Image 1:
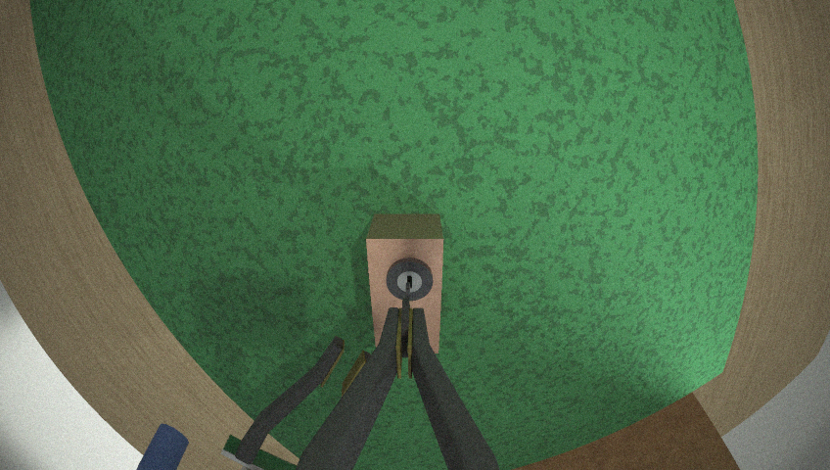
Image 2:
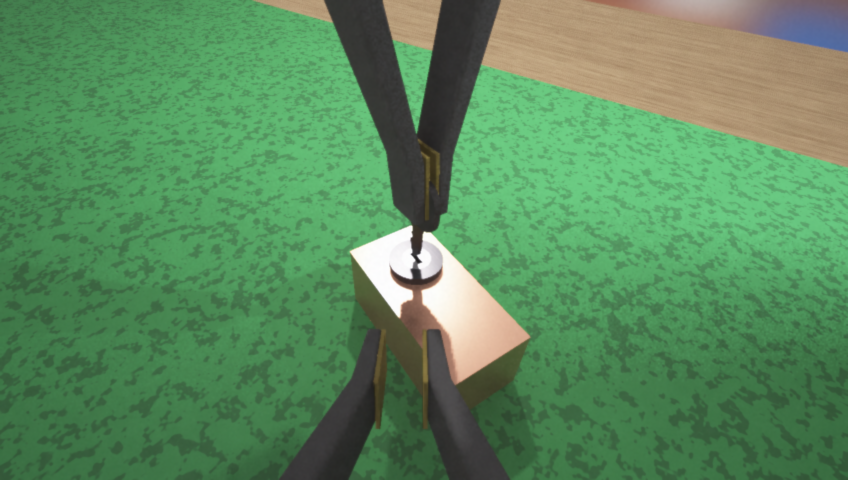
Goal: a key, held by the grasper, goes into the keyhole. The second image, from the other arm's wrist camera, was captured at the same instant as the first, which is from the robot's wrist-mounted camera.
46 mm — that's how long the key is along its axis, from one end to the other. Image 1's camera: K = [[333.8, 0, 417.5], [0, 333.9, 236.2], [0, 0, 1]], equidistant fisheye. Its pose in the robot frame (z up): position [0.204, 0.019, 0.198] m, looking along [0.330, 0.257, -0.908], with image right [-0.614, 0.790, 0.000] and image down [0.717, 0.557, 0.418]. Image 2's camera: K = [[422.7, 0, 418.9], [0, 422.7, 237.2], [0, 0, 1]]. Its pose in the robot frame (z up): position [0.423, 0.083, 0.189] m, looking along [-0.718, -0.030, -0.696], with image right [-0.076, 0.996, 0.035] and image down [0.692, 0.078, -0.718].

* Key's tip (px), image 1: (408, 284)
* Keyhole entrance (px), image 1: (409, 282)
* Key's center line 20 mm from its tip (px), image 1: (406, 308)
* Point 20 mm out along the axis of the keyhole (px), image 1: (408, 303)
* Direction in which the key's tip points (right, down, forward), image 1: [0.00, -0.48, 0.88]
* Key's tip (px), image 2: (414, 253)
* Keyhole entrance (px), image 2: (416, 258)
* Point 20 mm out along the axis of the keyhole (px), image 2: (417, 227)
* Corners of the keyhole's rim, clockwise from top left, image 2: (409, 253), (413, 251), (423, 262), (418, 264)
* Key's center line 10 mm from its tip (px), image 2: (416, 239)
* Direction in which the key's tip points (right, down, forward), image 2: [-0.07, 0.67, 0.74]
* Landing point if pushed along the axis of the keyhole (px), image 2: (414, 258)
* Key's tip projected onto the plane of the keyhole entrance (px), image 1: (408, 281)
